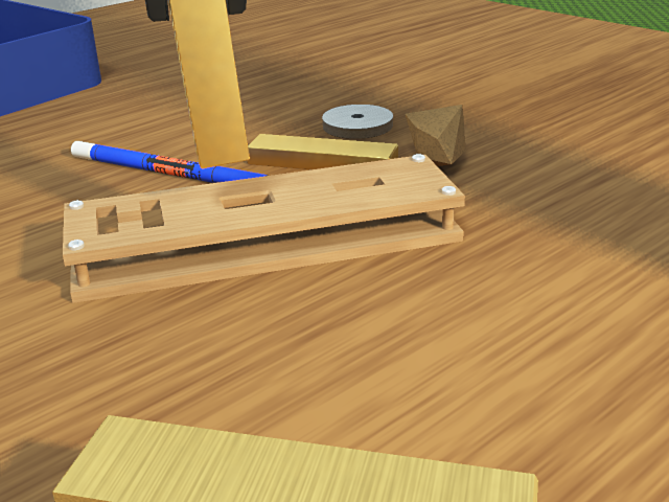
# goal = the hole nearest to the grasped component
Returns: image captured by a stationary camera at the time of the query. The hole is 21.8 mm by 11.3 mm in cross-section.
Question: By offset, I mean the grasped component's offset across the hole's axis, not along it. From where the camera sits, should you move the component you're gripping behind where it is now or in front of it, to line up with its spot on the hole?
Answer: Behind
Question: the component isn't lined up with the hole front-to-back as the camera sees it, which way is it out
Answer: forward, toward the camera
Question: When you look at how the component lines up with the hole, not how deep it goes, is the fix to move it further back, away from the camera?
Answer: Yes
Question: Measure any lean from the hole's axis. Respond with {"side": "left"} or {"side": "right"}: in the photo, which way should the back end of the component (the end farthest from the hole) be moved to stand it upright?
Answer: {"side": "right"}
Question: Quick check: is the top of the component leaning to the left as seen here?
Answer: Yes.
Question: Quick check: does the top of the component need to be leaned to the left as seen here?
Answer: No.
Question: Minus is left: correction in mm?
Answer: 8.3 mm
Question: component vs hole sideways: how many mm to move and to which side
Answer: 8.3 mm, right
